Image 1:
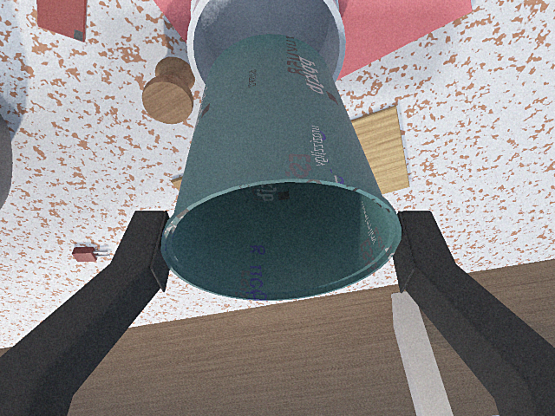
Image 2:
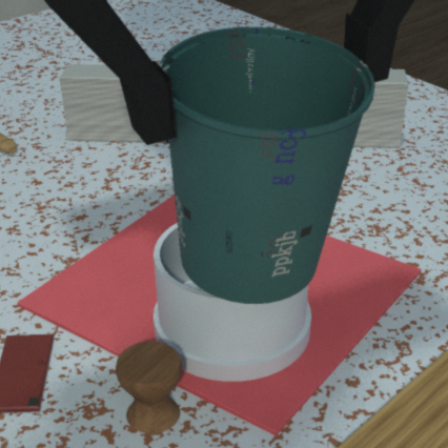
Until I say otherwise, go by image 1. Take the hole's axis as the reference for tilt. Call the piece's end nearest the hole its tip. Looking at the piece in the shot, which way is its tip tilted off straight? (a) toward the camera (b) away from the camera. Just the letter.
a

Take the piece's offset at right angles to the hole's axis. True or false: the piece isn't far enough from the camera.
False

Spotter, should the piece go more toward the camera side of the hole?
Yes
